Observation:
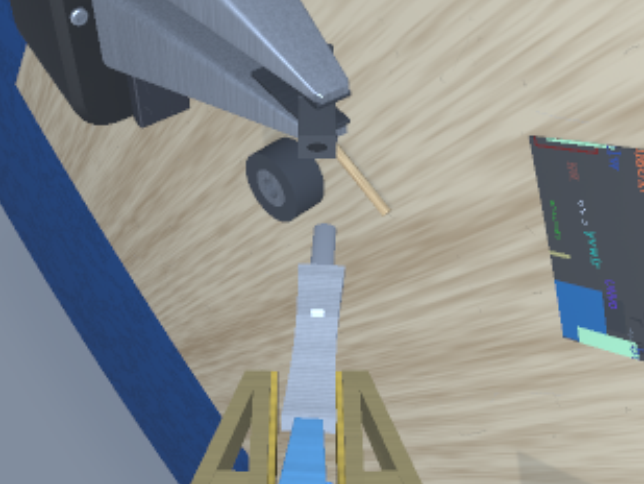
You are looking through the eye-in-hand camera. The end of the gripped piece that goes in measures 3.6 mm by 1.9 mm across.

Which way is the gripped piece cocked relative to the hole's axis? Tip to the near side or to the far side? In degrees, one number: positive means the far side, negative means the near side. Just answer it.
5

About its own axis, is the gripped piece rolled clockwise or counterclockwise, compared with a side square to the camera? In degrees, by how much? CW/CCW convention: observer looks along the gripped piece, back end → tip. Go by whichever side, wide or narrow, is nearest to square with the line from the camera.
Hard to tell from this view: somewhere between 1° clockwise and 32° counterclockwise. I'd look again from closer, or from another side.

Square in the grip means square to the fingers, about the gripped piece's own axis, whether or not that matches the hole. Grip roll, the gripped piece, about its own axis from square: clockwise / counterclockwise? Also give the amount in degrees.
Can't tell exactly from this view: somewhere between 25° clockwise and 8° counterclockwise. I'd look again from closer, or from another side.

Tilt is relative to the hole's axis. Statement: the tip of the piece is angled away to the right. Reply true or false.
true

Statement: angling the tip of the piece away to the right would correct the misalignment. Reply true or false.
false

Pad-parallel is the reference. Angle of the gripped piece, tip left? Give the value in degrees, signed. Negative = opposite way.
-4

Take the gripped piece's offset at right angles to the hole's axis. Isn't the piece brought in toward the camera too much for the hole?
Yes

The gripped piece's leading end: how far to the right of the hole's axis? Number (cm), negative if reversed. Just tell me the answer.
0.11

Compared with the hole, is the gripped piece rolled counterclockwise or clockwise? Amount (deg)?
Hard to tell from this view: somewhere between 23° clockwise and 10° counterclockwise. A closer look or another angle would help.

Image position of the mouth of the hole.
(317, 147)

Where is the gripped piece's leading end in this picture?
(325, 227)

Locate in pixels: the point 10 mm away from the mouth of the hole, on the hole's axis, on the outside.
(317, 185)

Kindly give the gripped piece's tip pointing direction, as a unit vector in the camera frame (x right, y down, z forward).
[0.07, -0.64, 0.77]

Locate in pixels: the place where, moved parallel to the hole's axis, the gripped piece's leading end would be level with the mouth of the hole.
(323, 131)
